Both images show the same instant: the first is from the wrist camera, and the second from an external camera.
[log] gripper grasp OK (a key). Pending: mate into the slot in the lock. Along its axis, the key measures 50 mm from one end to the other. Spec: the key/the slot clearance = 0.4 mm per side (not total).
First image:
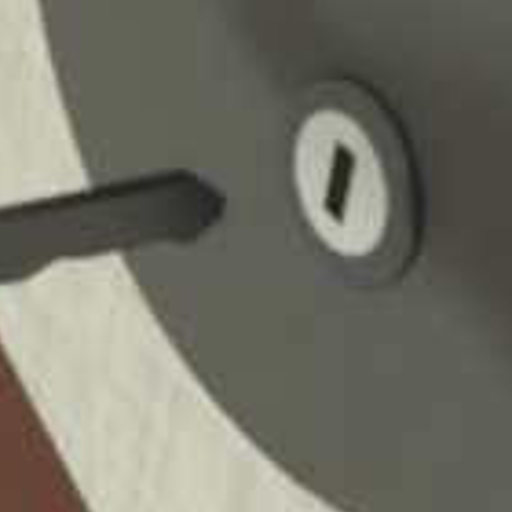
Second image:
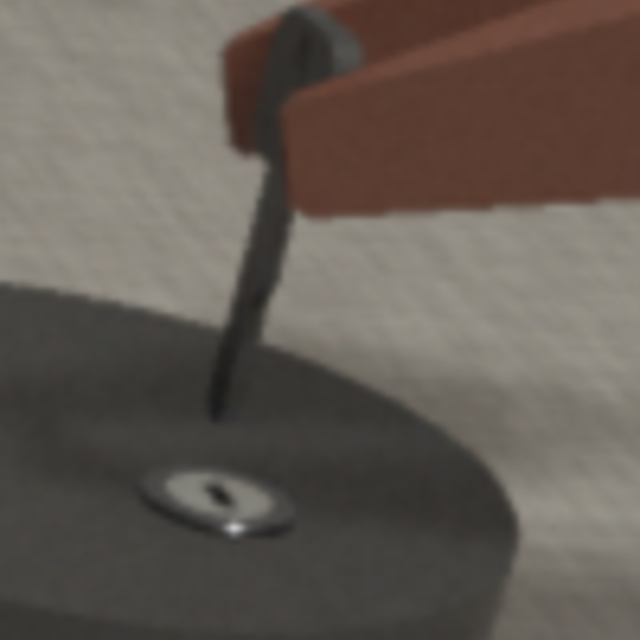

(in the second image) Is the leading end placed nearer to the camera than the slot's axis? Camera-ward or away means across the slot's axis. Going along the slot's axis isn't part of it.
Yes
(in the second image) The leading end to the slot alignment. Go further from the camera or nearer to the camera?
Further
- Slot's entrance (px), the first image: (339, 182)
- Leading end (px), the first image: (217, 200)
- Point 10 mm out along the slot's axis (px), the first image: (238, 204)
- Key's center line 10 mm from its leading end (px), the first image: (115, 222)
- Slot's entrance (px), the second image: (219, 495)
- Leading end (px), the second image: (221, 421)
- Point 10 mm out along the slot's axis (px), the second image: (239, 419)
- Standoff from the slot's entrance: 10.2 mm
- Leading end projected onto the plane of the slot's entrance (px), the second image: (201, 498)
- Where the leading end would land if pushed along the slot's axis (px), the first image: (318, 179)
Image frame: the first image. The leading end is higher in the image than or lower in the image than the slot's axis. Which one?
Higher
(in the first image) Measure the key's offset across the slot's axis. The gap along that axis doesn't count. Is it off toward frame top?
Yes
